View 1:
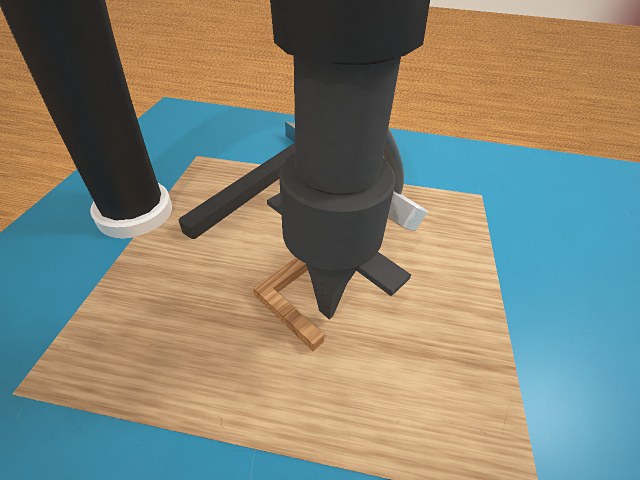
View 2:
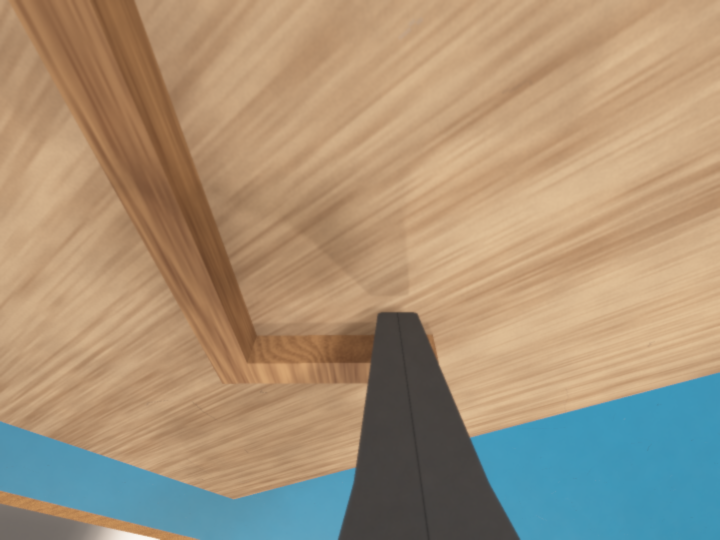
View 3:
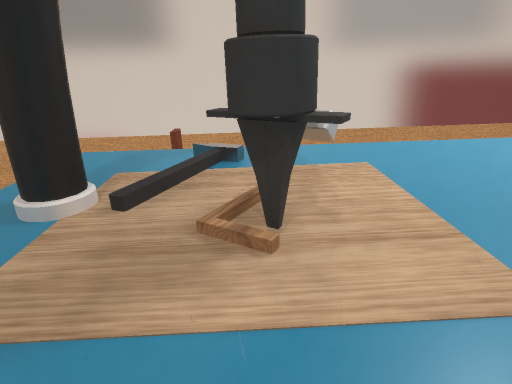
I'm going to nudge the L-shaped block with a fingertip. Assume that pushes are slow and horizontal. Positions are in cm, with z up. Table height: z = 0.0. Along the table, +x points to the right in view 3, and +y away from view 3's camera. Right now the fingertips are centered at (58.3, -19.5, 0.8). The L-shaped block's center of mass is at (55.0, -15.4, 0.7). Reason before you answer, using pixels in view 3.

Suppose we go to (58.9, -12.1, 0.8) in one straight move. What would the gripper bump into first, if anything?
Path of the gripper's tip: (274, 227) to (275, 199)
Height above the table: 0.8 cm to 0.8 cm
Nothing is in the way.
Answer: Nothing
